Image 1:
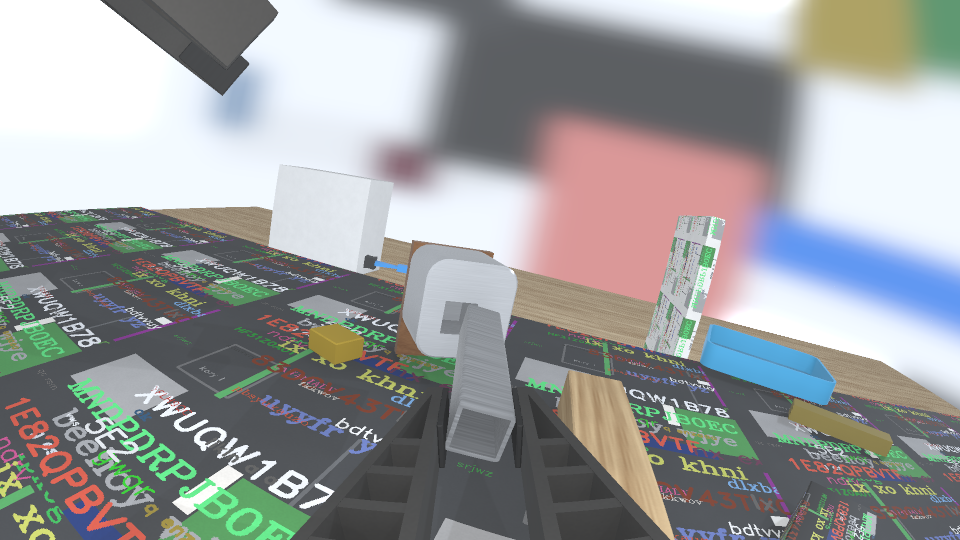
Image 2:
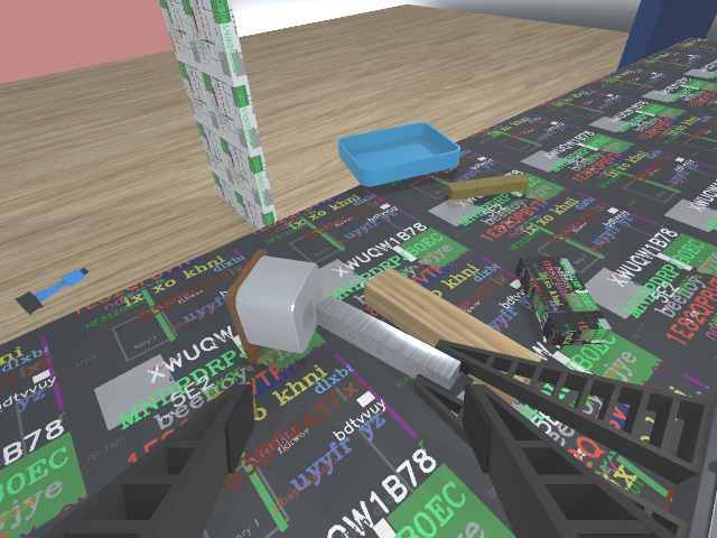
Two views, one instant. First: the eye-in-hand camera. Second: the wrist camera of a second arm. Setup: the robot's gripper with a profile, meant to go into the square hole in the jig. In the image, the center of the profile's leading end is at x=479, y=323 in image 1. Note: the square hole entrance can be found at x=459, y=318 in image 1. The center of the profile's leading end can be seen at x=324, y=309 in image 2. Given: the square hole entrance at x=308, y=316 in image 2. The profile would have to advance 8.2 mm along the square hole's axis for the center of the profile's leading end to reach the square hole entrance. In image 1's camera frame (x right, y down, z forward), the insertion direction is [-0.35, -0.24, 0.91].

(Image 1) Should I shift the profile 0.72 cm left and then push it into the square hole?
No. Swing the profile's tail end 20° right and 4° down in the image, pivoting on its tip. Turn it 6° counterclockwise, as seen from its tail end. Then make that move, and slide it straight in.

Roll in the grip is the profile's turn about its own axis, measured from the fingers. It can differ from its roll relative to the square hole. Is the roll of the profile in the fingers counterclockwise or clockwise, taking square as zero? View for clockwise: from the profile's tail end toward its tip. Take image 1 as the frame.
clockwise
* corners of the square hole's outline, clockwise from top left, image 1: x=445, y=300, x=478, y=303, x=471, y=335, x=439, y=333
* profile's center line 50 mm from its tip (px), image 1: x=479, y=370
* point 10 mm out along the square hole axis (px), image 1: x=465, y=326
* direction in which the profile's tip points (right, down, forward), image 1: [0.00, -0.20, 0.98]
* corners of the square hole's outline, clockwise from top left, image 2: x=311, y=299, x=314, y=316, x=305, y=334, x=301, y=317
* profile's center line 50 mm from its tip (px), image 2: x=390, y=345
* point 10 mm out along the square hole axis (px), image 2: x=323, y=319
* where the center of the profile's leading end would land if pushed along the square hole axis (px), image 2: x=311, y=307
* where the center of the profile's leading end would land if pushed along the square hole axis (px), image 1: x=473, y=317
